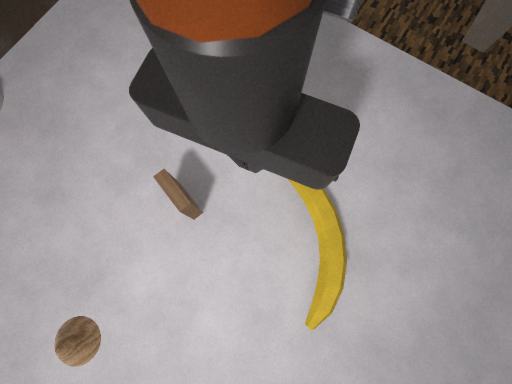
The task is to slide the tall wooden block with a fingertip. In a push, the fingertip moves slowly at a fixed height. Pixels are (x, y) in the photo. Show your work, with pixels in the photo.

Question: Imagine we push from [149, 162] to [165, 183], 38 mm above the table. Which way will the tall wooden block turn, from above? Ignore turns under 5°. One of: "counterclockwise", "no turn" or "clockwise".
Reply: Center of mass: [180, 196]
Looking along the push, its line passes 3 mm right of the center of mass.
That leaves almost no lever to turn it.
Answer: no turn
